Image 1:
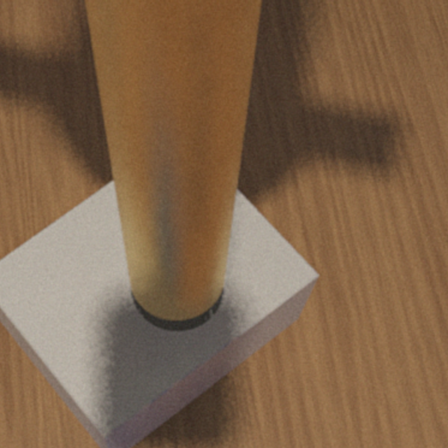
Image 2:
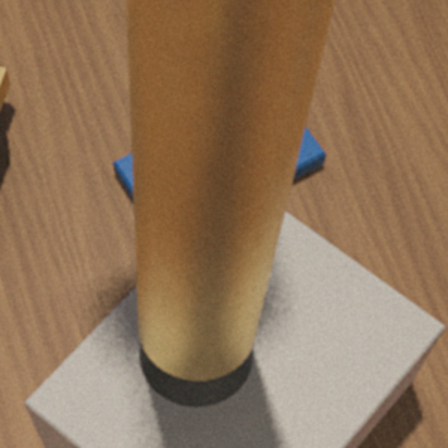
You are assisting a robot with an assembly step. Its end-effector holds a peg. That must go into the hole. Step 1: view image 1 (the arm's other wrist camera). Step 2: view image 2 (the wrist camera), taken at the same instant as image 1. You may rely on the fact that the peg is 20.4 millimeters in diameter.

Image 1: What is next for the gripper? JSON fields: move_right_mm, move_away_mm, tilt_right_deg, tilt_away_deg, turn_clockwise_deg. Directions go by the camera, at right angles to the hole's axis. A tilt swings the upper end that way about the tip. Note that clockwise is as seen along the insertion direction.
{"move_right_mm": 0.2, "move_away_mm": 1.1, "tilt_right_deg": 2, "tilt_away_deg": 0, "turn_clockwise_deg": 0}
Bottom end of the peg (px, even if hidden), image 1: [177, 280]
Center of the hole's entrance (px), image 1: [177, 288]
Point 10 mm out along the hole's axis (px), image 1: [178, 267]
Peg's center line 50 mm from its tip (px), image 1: [174, 124]
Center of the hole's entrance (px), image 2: [196, 353]
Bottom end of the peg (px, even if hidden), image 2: [196, 332]
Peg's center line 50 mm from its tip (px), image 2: [216, 128]
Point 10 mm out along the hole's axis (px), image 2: [196, 327]
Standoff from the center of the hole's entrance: 6.1 mm
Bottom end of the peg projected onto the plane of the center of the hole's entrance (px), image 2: [196, 348]
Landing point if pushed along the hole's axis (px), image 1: [176, 293]
